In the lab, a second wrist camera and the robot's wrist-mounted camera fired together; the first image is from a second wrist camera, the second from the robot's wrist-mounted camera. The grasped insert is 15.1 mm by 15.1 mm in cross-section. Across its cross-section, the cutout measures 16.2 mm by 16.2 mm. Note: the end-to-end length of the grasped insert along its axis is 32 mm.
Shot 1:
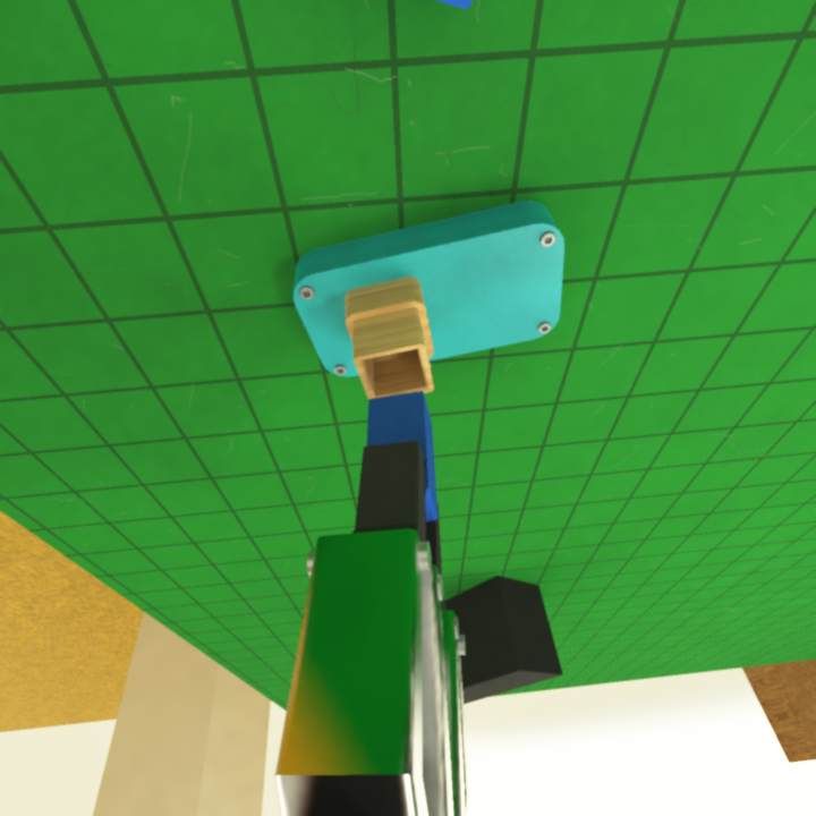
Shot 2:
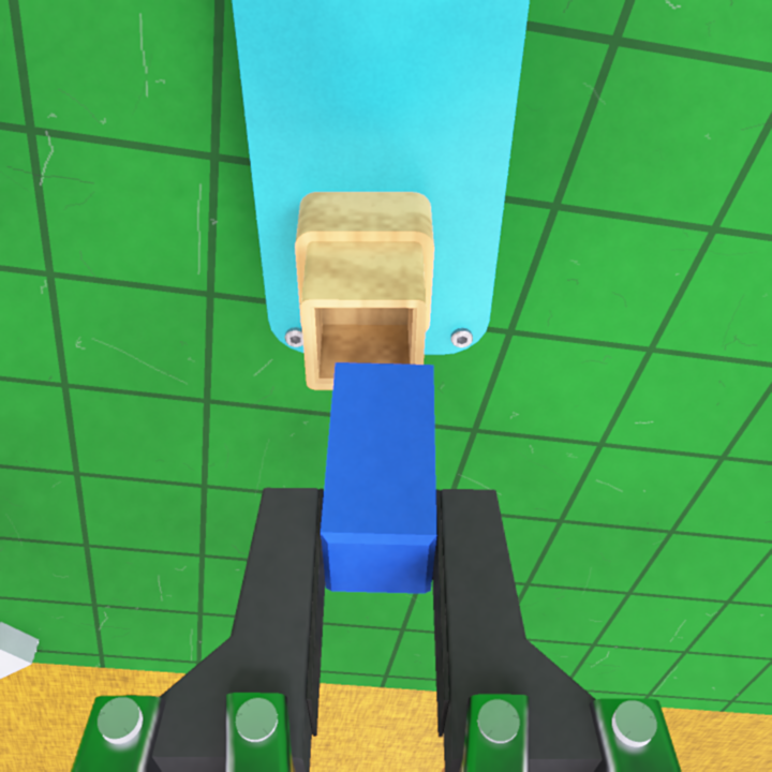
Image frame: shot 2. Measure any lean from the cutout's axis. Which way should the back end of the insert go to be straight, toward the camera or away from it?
Toward the camera, by 4°.
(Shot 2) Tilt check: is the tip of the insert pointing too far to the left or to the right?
right
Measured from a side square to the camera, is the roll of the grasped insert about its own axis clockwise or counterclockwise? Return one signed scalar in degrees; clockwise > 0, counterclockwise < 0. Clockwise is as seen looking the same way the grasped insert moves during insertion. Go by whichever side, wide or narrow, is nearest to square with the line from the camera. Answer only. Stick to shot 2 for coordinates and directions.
-1
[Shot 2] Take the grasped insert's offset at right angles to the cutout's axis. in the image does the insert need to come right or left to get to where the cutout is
left
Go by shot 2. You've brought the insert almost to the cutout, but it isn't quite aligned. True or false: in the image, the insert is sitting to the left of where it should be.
False
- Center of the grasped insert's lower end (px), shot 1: [401, 410]
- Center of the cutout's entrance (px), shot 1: [395, 375]
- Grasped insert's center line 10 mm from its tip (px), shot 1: [401, 438]
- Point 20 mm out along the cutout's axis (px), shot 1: [401, 429]
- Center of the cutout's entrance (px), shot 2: [364, 347]
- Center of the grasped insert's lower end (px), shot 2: [384, 391]
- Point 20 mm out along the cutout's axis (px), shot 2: [362, 434]
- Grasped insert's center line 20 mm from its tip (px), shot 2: [380, 495]
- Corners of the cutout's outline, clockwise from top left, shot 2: [314, 310], [413, 310], [410, 381], [318, 381]
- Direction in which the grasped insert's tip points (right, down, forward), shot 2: [0.02, -0.75, 0.66]
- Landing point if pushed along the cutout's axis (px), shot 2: [383, 346]
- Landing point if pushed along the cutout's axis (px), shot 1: [398, 382]
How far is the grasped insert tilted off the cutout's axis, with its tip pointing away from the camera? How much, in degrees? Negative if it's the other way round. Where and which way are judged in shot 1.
1
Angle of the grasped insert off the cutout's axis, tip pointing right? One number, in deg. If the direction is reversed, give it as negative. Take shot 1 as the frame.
4
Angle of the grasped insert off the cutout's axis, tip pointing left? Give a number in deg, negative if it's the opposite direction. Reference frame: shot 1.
-4
